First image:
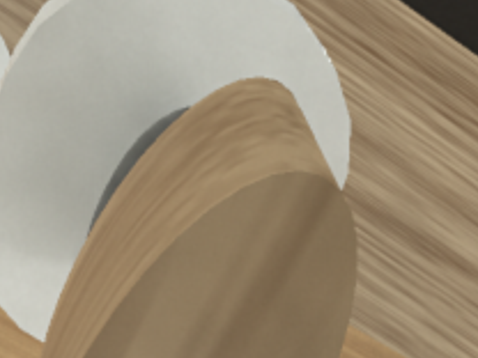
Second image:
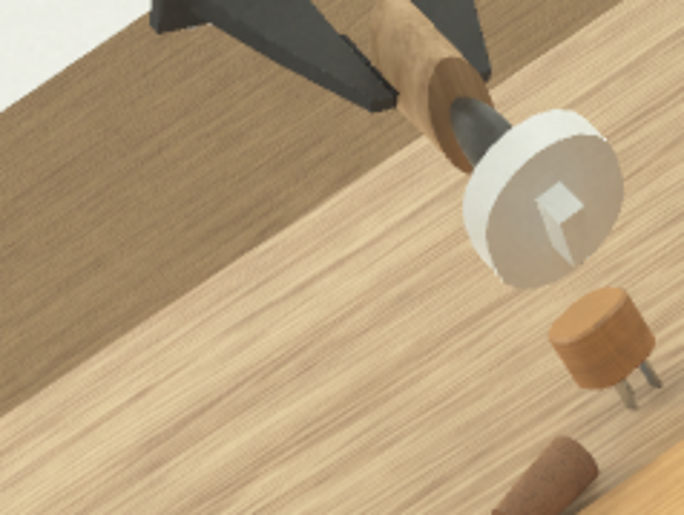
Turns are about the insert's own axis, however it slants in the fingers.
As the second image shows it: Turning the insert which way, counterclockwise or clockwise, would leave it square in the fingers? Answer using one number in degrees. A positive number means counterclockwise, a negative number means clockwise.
-27
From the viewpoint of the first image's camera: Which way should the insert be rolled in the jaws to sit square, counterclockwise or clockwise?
counterclockwise
